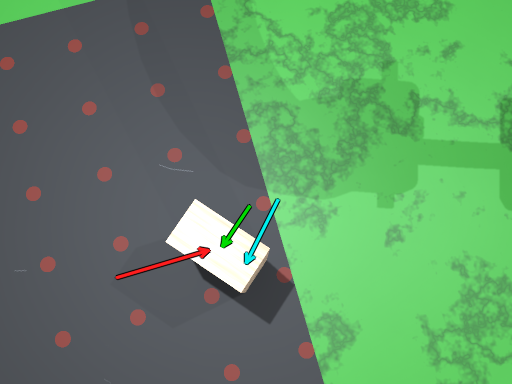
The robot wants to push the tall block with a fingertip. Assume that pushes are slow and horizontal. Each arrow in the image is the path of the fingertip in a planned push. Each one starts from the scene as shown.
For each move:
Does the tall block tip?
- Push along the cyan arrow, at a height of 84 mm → Yes.
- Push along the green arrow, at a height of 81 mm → Yes.
